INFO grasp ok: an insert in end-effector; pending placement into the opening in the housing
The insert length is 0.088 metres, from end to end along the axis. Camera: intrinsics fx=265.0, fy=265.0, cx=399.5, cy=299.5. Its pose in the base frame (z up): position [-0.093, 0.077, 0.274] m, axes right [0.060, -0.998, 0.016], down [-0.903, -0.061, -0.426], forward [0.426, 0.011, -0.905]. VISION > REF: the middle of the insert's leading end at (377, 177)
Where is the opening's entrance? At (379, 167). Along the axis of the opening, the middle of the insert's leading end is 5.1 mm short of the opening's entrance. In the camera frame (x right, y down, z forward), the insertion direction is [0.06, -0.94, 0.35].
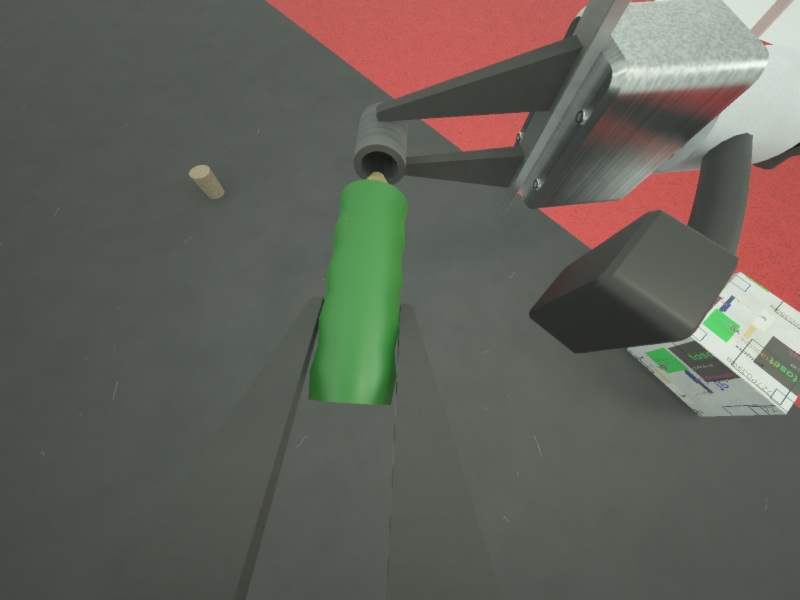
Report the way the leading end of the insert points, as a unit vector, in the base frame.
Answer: [1.00, 0.00, 0.09]

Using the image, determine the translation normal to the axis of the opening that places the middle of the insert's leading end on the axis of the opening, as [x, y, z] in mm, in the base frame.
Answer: [0.0, -0.4, 0.3]

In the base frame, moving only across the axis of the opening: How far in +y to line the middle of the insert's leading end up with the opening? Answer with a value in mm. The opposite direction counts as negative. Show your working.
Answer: Move right ≈ 0.4 mm, along [0.01, -0.99, -0.15]
Move away from the camera ≈ -0.3 mm, along [0.09, 0.16, -0.98]
y: 0.4 × -0.99 + -0.3 × 0.16 = -0.4 mm
Final answer: -0.4

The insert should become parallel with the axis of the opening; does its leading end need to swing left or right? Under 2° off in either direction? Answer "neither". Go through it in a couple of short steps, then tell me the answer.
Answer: Leading end at (377, 177)
50 mm back along its center line: (364, 286)
If it were straight, that would be at (364, 286)
The difference has a component of 0.3 px left
At about 2.84 px/mm, that's 0.3 / 2.84 = 0.1 mm
Its rear end leans asin(0.1 / 50) = 0° that way
Final answer: neither

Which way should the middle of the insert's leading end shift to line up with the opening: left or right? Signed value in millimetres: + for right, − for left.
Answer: 0.4

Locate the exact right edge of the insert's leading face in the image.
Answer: (384, 178)

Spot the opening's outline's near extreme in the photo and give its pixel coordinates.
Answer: (381, 152)

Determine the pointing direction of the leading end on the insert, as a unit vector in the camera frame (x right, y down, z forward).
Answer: [0.06, -0.94, 0.35]

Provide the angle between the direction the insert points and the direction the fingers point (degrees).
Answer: 19°

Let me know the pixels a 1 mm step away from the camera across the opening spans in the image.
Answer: 1.9

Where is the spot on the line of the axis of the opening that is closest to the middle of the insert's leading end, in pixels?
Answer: (378, 176)

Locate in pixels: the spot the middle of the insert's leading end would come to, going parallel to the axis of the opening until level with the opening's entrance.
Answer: (378, 167)
